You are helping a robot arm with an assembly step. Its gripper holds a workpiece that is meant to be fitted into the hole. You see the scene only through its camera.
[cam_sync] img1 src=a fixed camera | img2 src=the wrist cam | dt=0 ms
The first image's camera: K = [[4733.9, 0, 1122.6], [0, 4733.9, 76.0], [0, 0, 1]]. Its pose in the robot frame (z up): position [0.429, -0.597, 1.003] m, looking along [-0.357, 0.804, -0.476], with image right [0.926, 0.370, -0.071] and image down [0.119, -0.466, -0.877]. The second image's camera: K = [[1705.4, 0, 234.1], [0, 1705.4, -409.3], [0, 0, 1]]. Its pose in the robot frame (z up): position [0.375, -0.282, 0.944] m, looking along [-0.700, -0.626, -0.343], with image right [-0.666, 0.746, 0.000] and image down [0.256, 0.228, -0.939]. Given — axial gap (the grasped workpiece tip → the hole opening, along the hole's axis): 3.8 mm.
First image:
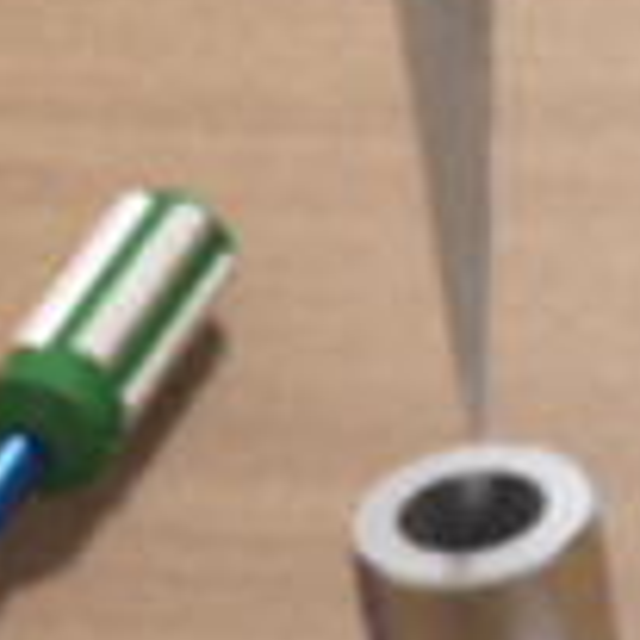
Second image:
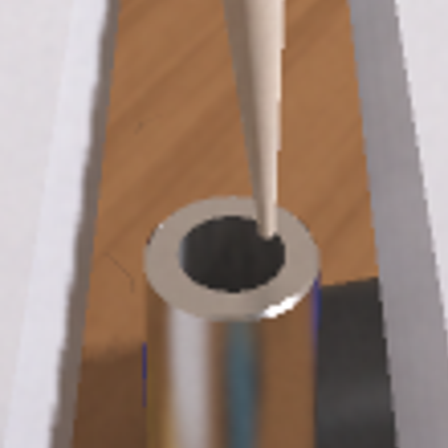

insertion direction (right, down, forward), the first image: [0.07, 0.88, 0.48]
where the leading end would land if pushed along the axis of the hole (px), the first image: [483, 481]
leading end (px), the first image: [475, 434]
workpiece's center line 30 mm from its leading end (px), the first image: [448, 49]

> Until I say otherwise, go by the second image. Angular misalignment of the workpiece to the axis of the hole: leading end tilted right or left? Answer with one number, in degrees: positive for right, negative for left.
3

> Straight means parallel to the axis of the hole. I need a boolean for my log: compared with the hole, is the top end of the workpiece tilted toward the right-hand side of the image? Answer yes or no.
no
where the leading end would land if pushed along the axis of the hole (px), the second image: [266, 264]

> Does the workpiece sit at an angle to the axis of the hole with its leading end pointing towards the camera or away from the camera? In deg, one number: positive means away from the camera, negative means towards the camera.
4

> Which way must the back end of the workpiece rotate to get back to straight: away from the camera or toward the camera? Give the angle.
Away from the camera, 4°
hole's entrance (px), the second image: [231, 253]
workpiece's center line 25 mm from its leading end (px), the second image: [254, 16]
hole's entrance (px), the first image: [471, 511]
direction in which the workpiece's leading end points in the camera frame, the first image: [-0.01, 0.87, 0.50]
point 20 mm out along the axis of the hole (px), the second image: [231, 77]

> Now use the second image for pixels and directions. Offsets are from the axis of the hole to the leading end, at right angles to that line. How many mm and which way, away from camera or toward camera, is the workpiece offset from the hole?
1.5 mm toward the camera.
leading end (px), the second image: [266, 232]
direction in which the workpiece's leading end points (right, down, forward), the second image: [0.05, 0.91, 0.40]

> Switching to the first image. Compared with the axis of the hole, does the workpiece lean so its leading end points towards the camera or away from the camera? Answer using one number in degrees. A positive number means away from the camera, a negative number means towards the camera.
2
